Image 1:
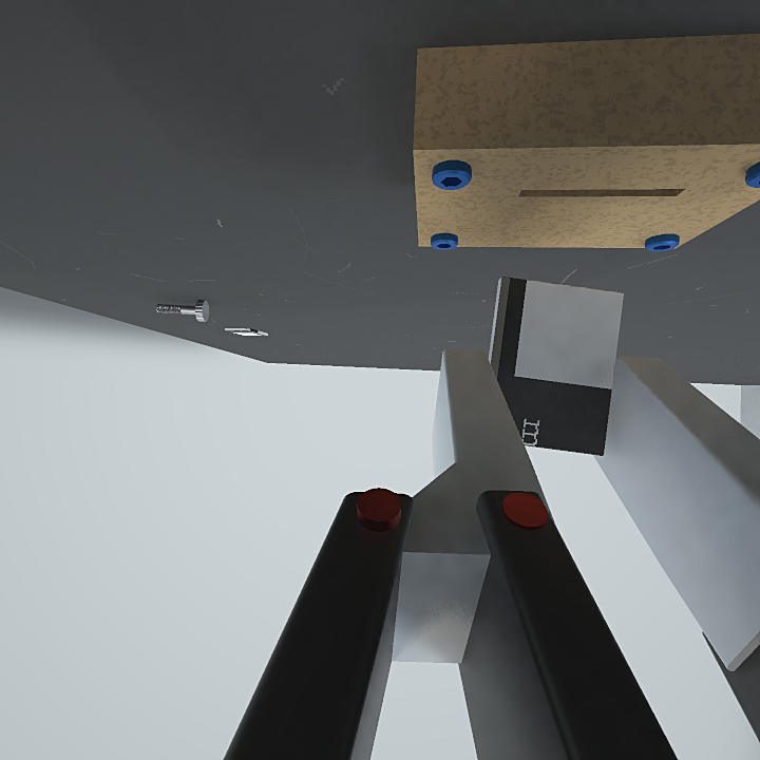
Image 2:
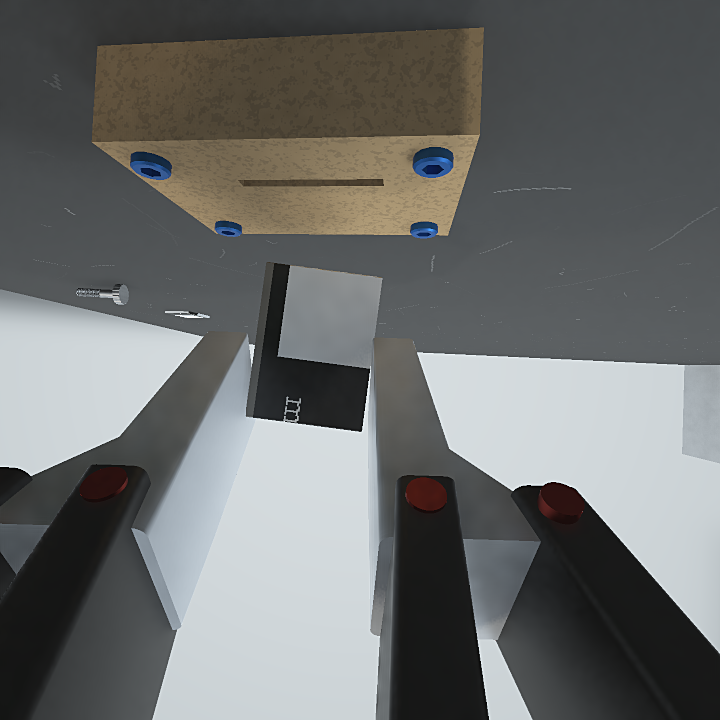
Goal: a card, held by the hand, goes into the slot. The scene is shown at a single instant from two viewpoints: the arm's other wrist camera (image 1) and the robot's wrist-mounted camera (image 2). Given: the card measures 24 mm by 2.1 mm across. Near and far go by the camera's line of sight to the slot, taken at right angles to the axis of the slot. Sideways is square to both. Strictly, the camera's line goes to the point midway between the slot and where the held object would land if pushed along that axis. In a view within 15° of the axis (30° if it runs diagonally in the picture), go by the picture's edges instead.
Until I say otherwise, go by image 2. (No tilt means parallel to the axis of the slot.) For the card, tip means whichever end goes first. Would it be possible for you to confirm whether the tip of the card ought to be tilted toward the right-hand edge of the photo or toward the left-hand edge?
It ought to be tilted toward the left-hand edge.
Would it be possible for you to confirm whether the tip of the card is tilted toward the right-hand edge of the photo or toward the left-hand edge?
It is tilted toward the right-hand edge.
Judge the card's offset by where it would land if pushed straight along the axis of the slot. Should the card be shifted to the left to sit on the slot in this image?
Yes
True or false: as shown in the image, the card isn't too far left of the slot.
True
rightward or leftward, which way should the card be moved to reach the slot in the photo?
leftward
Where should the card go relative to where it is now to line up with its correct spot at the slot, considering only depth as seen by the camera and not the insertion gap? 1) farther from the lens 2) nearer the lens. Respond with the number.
2
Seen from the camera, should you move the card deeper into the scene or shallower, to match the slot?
Shallower
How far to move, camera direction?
16 mm toward the camera.
